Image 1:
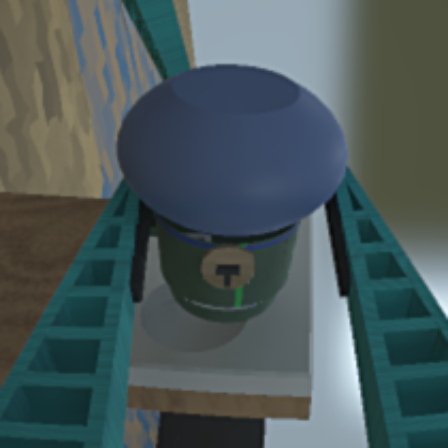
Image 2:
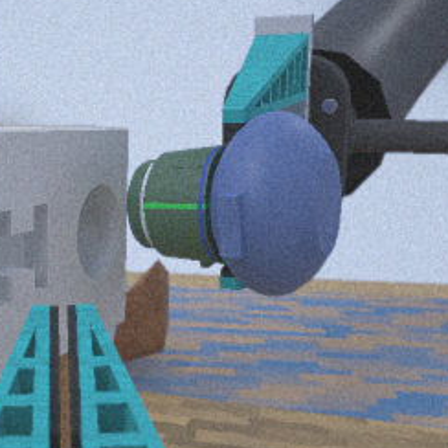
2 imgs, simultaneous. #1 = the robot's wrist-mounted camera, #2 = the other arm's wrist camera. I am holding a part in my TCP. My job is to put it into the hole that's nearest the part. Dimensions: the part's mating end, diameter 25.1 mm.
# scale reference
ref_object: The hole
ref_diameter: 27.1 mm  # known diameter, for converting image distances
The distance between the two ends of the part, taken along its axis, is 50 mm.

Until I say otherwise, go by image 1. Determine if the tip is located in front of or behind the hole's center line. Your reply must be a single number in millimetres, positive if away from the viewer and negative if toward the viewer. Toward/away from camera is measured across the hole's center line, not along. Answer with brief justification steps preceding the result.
Image 1: tip at [223, 288], hole at [194, 311]
Image 2: tip at [147, 204], hole at [99, 231]
Let g be the gap along the axis, d the offset away from image 1's camera, and s the offset to the right in image 1
s ≈ 7.4 mm
In image 1 it looks 4.9 mm out along the axis: 0.71 g + 0.71 d - 0.02 s = 4.9
In image 2 it looks 12.8 mm out along the axis: 0.89 g - 0.43 d - 0.15 s = 12.8
Solving: g = 12.9 mm, d = -5.7 mm
=> -5.7
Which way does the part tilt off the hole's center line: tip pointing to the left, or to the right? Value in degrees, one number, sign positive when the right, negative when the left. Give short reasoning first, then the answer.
Tip at [223, 288]
50 mm back along its center line: [236, 87]
If it were straight, that would be at [216, 94]
The difference has a component of 21.1 px to the right
At about 5.19 px/mm, that's 21.1 / 5.19 = 4.1 mm
Its rear end leans asin(4.1 / 50) = 5° that way, so its tip points to the left
=> -5
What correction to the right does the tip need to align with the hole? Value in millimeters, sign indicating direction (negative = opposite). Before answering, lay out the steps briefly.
Tip at [223, 288], hole at [194, 311]
Gap along the axis ≈ 12.9 mm
Pushed straight in, it lands at [225, 326]
Its miss has a component of 30.1 px to the right
Scale that way ≈ 4.06 px/mm
Offset = 30.1 / 4.06 = 7.4 mm
=> -7.4
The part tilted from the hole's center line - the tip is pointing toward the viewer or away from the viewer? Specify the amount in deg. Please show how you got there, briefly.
If it were straight, the part would be seen about 47° from end-on
It's seen about 50° from end-on
Its rear end leans 50 - 47 = 3° away from the viewer, so its tip points toward the viewer
=> 3° toward
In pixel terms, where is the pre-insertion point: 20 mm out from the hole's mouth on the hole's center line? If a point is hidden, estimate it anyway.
[189, 251]
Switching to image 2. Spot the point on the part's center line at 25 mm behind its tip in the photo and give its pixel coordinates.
[231, 204]
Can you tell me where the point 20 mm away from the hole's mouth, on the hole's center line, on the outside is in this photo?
[164, 237]
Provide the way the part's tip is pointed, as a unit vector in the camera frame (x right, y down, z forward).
[-0.84, -0.05, 0.54]
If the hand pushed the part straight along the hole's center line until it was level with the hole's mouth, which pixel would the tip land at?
[107, 201]
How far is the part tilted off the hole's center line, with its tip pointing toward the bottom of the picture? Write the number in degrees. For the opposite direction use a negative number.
+3
